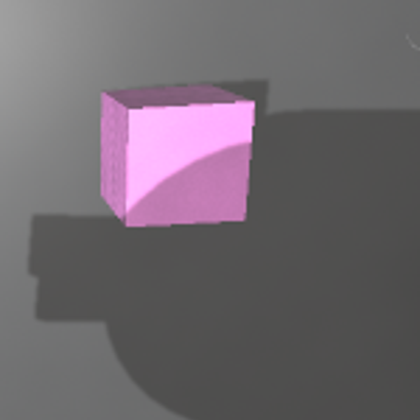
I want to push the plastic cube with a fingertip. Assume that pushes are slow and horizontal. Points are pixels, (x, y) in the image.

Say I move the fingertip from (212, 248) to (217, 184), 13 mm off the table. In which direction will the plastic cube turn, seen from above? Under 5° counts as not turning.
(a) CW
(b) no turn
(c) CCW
c
